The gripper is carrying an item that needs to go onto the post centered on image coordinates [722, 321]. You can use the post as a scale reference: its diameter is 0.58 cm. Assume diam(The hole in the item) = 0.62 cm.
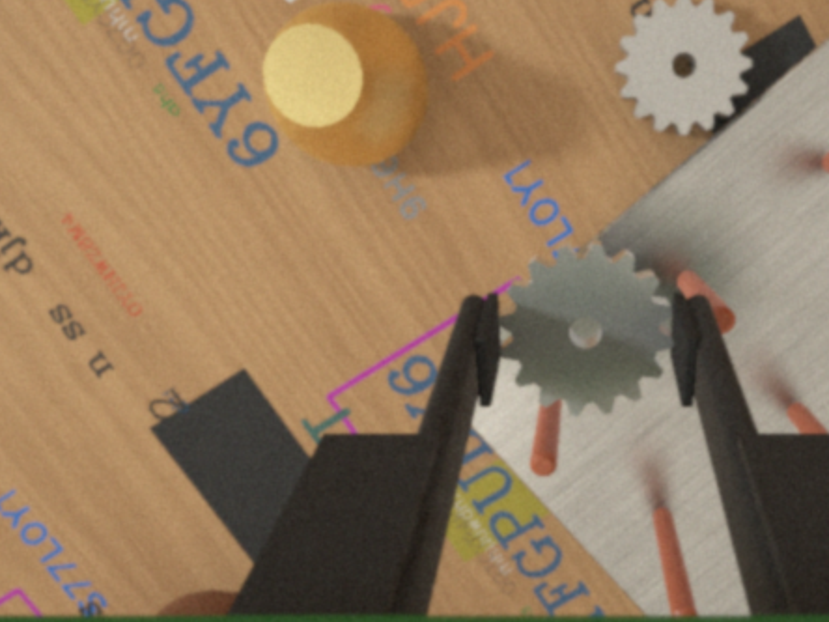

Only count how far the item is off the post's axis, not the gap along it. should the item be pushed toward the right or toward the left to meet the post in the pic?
toward the right
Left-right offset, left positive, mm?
27 mm
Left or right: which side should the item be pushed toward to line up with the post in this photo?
right
